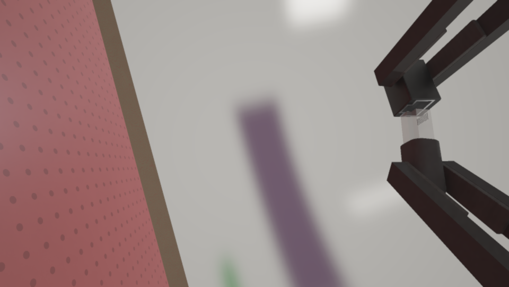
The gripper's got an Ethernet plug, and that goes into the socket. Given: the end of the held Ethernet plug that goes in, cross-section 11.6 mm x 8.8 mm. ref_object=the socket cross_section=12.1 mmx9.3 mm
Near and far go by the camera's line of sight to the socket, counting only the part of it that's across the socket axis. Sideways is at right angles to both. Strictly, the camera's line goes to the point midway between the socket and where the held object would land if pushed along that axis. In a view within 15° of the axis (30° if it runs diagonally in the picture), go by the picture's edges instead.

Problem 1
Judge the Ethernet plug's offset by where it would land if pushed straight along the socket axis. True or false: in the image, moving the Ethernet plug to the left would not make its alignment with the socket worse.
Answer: False
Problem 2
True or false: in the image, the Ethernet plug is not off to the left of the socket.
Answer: False
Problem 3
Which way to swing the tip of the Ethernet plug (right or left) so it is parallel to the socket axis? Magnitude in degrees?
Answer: 10° left
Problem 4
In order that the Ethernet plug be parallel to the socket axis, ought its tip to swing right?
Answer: No
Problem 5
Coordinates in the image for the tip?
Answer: (414, 114)
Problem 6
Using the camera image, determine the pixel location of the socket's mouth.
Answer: (416, 108)
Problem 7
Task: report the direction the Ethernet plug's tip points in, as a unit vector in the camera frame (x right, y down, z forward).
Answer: [0.11, -0.94, 0.32]
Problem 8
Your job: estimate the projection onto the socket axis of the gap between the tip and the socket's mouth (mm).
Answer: 1.8
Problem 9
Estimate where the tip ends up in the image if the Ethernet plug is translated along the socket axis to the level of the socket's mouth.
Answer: (413, 111)
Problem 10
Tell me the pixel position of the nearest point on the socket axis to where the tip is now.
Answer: (417, 111)
